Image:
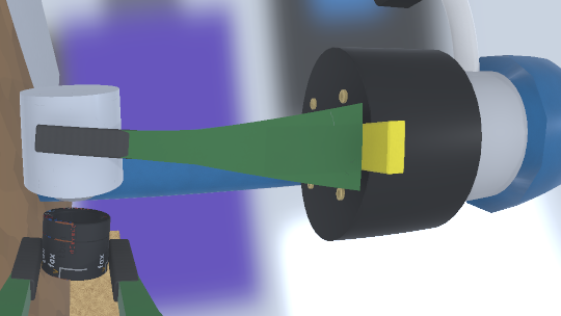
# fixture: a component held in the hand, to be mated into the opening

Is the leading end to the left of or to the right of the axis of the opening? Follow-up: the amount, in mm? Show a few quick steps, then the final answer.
Leading end at [74, 193], opening at [76, 215]
Gap along the axis ≈ 7.9 mm
Pushed straight in, it lands at [73, 210]
Its miss has a component of 3.7 px to the left
Scale that way ≈ 2.4 px/mm
Offset = 3.7 / 2.4 = 1.5 mm
So: 1.5 mm left
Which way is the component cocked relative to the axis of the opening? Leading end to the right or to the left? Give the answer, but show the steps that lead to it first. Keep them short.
Leading end at [74, 193]
30 mm back along its center line: [70, 124]
If it were straight, that would be at [77, 123]
The difference has a component of 6.1 px to the left
At about 2.41 px/mm, that's 6.1 / 2.41 = 2.5 mm
Its rear end leans asin(2.5 / 30) = 5° that way, so its leading end points to the right
So: Right
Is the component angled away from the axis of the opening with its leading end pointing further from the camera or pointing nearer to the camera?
Further
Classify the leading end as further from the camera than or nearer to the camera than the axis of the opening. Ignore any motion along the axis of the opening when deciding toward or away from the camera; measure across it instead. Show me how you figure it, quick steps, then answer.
Leading end at [74, 193], opening at [76, 215]
Gap along the axis ≈ 7.9 mm
Pushed straight in, it lands at [73, 210]
Its miss has a component of 4.2 px further from the camera
Scale that way ≈ 0.58 px/mm
Offset = 4.2 / 0.58 = 7.2 mm
So: Further
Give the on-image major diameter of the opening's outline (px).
50
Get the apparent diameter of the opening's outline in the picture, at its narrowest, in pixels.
12
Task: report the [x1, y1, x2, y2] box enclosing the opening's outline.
[52, 209, 101, 221]
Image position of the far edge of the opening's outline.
[77, 209]
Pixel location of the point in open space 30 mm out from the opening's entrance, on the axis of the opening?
[80, 143]
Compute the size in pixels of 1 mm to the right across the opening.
2.5
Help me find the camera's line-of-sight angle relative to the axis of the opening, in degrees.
75
